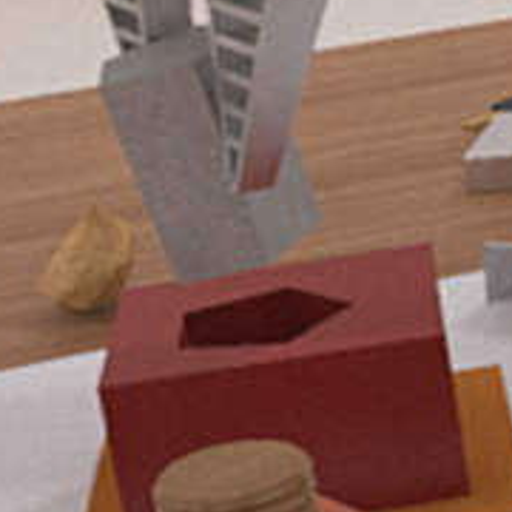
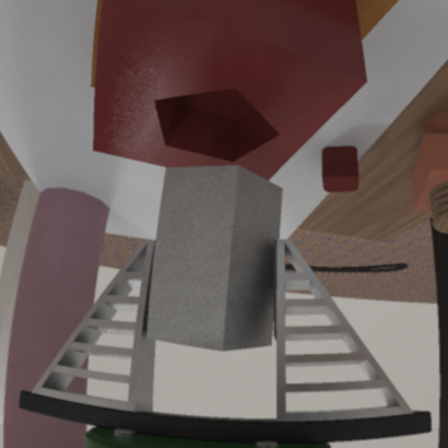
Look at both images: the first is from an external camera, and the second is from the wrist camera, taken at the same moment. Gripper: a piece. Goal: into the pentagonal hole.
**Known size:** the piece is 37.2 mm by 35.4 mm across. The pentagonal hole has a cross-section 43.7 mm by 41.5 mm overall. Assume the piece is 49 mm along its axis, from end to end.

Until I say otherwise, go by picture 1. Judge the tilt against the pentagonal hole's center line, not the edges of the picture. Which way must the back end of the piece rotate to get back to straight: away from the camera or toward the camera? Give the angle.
Away from the camera, 2.0°
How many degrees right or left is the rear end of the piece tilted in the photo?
10.3° left.
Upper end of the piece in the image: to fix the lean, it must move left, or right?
right
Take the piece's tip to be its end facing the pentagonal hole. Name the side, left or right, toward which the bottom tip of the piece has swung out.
right
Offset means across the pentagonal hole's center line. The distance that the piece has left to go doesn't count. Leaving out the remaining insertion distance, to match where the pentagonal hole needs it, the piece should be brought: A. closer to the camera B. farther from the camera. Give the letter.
B
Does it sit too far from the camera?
No.
